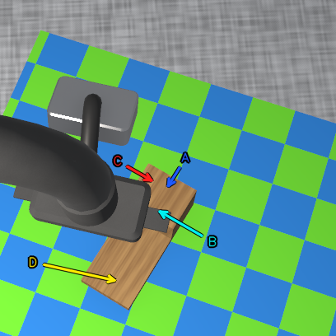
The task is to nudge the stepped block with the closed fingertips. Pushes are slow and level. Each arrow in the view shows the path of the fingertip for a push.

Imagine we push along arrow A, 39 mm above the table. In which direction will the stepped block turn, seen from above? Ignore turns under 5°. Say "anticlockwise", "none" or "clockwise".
none
